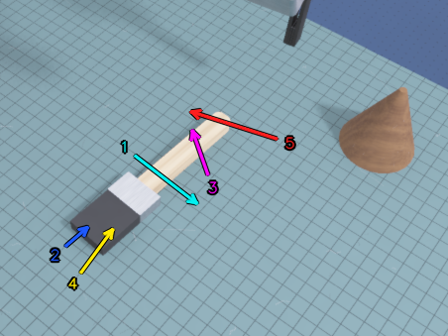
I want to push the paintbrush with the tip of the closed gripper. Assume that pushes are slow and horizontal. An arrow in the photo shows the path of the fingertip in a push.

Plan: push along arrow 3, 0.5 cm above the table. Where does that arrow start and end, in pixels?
From [207, 174] to [192, 131]

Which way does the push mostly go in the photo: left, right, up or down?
up

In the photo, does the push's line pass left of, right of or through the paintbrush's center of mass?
Right of it

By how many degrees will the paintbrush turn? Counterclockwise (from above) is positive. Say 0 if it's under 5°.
14
